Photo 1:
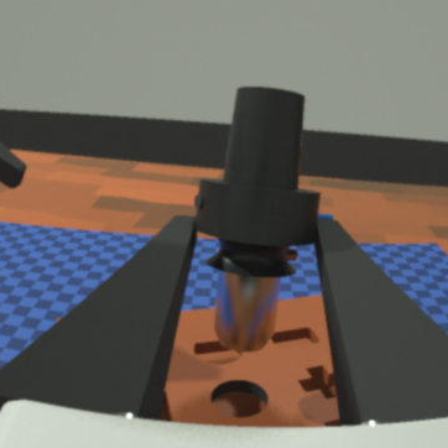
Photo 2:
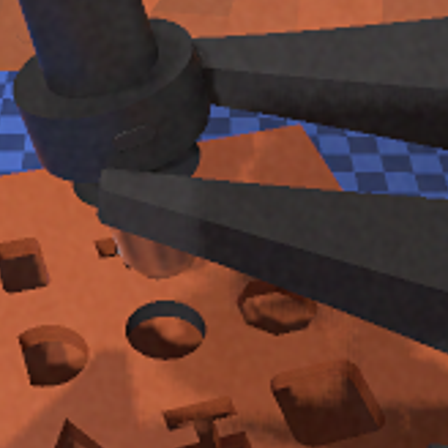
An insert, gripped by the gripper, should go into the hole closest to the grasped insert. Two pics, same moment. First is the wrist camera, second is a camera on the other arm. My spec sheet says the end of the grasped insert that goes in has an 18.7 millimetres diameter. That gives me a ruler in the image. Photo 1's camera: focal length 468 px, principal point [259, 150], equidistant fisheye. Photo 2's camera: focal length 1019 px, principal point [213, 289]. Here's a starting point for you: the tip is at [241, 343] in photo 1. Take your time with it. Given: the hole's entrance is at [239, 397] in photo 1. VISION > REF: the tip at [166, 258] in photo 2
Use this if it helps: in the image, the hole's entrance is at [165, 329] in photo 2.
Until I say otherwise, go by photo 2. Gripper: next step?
Swing the insert's rear end 15° to the right and 4° toward the viewer, pivoting on its tip. Then guide it straight in.
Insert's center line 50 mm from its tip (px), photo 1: [260, 182]
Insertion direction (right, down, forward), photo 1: [-0.06, 0.97, 0.23]
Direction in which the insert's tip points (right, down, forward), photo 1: [-0.11, 0.99, -0.03]
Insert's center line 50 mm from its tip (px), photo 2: [100, 60]
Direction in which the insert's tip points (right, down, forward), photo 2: [0.22, 0.72, 0.65]
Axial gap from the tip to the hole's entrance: 23.5 mm
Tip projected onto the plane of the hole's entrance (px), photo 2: [165, 329]
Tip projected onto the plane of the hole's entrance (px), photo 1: [239, 397]
